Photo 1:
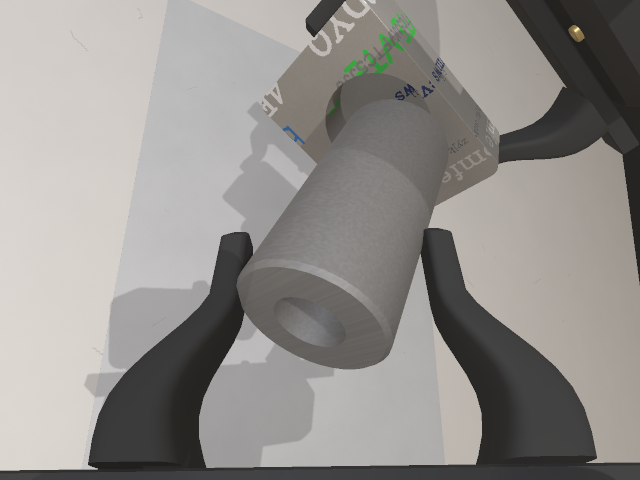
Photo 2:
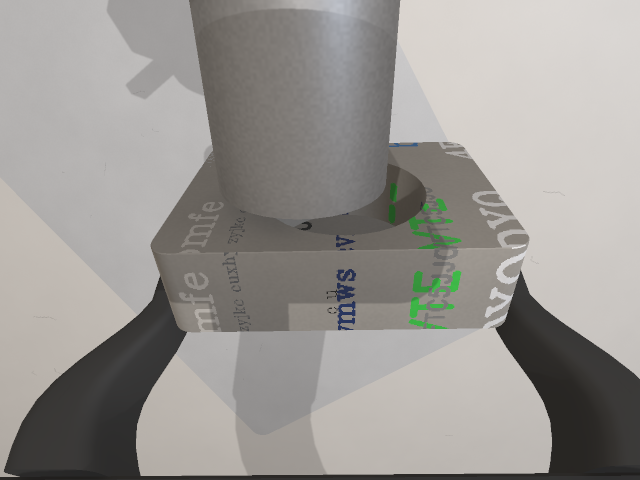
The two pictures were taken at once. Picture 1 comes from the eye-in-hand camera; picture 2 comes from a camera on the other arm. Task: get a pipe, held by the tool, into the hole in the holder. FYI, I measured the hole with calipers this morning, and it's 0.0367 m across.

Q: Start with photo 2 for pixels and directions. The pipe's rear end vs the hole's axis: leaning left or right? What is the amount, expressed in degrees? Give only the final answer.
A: Right, 2°
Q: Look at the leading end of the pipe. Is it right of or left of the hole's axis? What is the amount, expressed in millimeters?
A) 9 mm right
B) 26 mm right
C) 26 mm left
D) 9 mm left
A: D
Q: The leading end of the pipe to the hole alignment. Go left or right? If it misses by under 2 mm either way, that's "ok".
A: Right
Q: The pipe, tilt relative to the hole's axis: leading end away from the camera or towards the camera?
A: Towards
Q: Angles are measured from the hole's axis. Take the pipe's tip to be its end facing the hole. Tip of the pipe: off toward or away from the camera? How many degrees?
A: Toward, 2°
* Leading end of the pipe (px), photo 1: (393, 151)
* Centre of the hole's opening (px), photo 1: (376, 128)
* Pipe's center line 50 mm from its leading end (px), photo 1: (343, 252)
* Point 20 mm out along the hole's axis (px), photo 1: (361, 159)
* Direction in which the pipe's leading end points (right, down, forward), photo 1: [0.36, -0.65, 0.67]
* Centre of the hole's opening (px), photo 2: (344, 190)
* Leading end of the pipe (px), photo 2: (303, 179)
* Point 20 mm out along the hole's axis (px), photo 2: (343, 100)
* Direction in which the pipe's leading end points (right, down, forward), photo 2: [0.00, 0.85, 0.52]
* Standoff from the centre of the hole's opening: 3 mm
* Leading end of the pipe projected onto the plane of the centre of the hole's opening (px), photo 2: (304, 191)
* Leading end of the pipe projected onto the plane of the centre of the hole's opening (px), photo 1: (394, 146)
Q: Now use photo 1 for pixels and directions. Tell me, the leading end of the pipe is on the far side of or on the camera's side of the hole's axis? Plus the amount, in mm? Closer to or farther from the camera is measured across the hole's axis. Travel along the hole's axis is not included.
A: Far side, 4 mm
